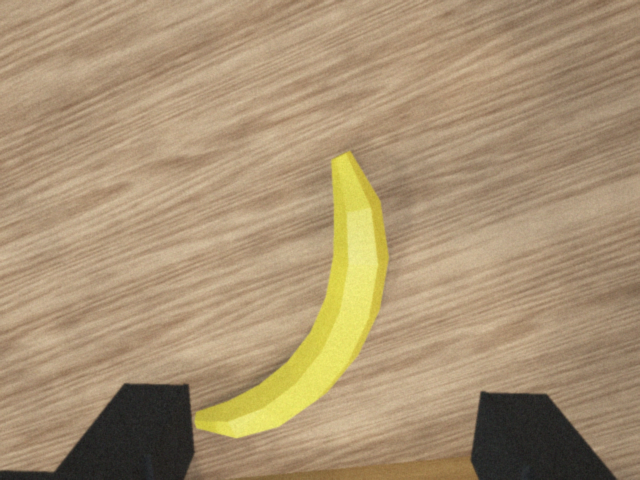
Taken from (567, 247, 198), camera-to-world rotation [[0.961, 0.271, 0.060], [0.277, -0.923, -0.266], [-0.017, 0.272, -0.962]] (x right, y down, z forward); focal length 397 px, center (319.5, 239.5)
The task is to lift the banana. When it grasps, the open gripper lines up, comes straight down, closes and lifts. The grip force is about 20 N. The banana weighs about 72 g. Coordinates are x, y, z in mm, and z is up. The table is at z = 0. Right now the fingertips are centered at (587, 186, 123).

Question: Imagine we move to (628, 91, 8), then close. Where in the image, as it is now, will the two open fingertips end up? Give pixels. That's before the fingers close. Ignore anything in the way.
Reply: (295, 428) and (406, 431)

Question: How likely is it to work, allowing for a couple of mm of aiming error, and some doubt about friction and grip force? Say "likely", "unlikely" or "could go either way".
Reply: unlikely

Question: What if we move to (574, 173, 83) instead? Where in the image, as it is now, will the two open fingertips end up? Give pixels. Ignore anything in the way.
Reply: (185, 355) and (379, 359)
